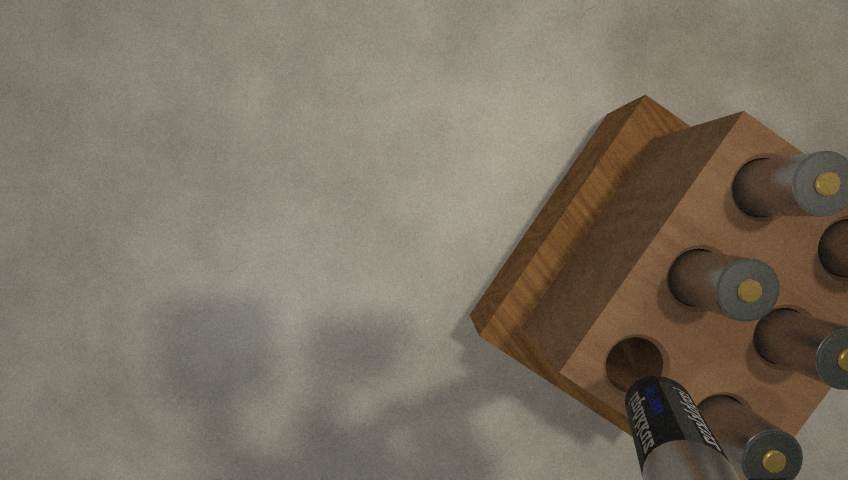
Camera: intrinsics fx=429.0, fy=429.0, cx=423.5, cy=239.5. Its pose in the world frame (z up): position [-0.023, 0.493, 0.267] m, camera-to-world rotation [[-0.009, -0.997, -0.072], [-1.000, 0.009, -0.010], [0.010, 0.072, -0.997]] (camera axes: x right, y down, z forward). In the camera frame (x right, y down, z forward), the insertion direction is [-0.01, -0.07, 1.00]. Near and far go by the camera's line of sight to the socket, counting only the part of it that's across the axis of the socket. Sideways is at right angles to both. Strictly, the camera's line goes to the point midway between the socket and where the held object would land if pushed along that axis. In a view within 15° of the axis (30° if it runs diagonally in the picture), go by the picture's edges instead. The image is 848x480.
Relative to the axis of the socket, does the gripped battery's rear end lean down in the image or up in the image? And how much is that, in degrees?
down, 12°

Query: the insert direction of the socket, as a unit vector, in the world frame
[0.00, 0.00, -1.00]

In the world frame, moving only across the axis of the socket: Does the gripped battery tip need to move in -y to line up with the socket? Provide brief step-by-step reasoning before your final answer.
Move down in the image ≈ -6.1 mm, along [-0.79, 0.62, 0.00]
Move away from the camera ≈ -3.2 mm, along [-0.62, -0.79, 0.00]
y: -6.1 × 0.62 + -3.2 × -0.79 = -1.3 mm
=> yes

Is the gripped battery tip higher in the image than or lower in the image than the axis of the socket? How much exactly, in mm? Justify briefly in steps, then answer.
Tip at (658, 405), socket at (636, 367)
Gap along the axis ≈ 17.8 mm
Pushed straight in, it lands at (632, 384)
Its miss has a component of 15.9 px down in the image
Scale that way ≈ 2.6 px/mm
Offset = 15.9 / 2.6 = 6.1 mm
=> lower, 6.1 mm

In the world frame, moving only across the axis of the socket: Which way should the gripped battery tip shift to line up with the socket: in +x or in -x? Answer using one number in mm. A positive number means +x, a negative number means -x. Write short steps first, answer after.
Move down in the image ≈ -6.1 mm, along [-0.79, 0.62, 0.00]
Move away from the camera ≈ -3.2 mm, along [-0.62, -0.79, 0.00]
x: -6.1 × -0.79 + -3.2 × -0.62 = 6.8 mm
=> +6.8

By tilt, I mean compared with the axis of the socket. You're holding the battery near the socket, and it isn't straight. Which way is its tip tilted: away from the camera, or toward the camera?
away
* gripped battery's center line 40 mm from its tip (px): (686, 473)
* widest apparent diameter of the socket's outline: 59 px
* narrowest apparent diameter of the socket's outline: 56 px
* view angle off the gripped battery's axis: 25°
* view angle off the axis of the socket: 33°
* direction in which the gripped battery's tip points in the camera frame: [0.33, -0.08, 0.94]
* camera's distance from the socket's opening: 19.0 cm
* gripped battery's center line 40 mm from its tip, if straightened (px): (746, 478)
